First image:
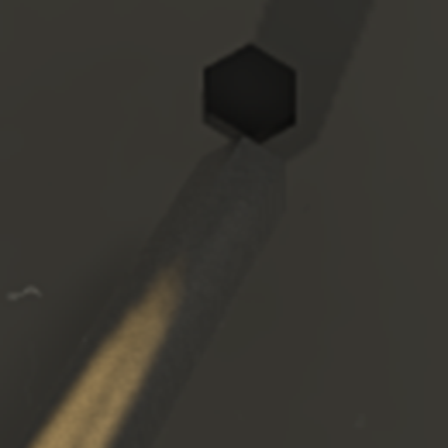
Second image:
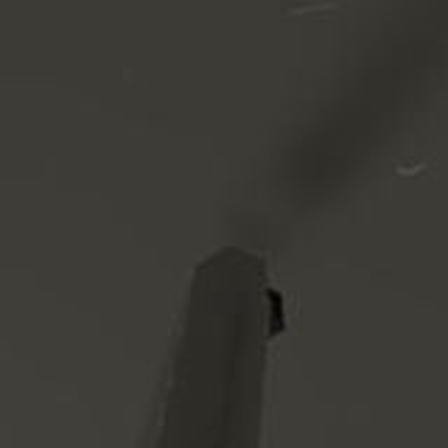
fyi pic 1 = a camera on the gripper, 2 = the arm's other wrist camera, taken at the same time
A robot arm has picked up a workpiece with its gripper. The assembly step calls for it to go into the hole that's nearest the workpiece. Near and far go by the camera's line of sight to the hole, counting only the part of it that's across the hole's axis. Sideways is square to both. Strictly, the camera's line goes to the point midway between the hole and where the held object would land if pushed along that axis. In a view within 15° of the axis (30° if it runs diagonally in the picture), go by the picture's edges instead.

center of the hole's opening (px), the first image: [249, 96]
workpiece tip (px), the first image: [245, 180]
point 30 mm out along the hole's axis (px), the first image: [238, 155]
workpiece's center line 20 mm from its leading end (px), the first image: [175, 296]
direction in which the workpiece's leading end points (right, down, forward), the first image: [0.17, -0.45, 0.88]
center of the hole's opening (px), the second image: [246, 311]
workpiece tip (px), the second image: [232, 280]
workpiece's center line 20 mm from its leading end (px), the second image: [223, 339]
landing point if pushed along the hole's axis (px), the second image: [242, 259]
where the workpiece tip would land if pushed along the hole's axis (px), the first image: [246, 171]
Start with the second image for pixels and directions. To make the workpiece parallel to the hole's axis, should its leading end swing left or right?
right
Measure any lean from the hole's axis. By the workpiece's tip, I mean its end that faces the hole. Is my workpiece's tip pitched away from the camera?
Yes.
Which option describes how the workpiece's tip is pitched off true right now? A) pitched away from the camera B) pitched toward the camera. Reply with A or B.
A
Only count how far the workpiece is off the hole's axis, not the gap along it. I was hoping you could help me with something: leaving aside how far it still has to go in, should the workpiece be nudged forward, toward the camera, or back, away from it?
back
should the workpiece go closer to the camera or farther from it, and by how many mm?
farther from the camera, 4.6 mm
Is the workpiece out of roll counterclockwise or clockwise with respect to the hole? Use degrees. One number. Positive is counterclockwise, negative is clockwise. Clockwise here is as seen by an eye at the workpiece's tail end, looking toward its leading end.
0
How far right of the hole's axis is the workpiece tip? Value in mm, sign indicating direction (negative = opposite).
-2.2
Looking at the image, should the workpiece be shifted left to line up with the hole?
No
